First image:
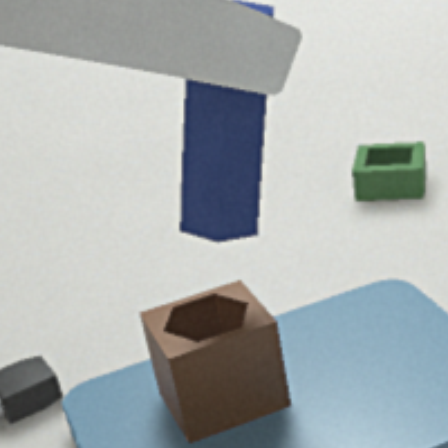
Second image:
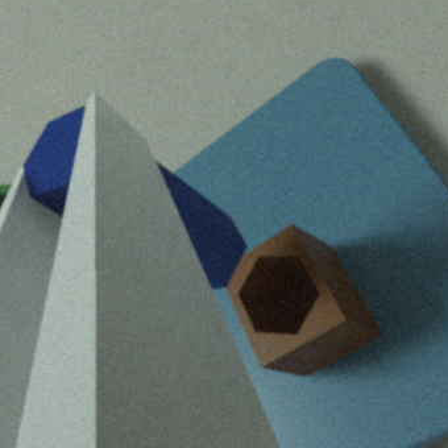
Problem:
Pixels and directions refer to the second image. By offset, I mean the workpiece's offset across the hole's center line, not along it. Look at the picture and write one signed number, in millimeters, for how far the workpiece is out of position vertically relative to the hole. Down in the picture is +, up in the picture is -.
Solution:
-3 mm
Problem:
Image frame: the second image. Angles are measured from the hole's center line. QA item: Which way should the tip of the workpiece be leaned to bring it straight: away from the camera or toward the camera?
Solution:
The tip should be leaned 8° away from the camera.
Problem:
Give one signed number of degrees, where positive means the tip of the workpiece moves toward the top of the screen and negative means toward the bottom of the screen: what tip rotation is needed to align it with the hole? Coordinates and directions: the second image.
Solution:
8
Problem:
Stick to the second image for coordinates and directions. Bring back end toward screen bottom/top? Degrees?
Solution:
Toward screen bottom, 8°
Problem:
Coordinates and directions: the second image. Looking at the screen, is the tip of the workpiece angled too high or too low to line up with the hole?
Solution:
Too low
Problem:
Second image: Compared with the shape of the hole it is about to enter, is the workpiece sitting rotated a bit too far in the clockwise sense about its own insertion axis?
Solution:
No
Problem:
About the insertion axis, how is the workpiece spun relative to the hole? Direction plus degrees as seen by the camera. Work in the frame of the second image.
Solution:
CCW 8°
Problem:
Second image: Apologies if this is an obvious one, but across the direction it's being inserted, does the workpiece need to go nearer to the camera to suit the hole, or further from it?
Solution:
nearer
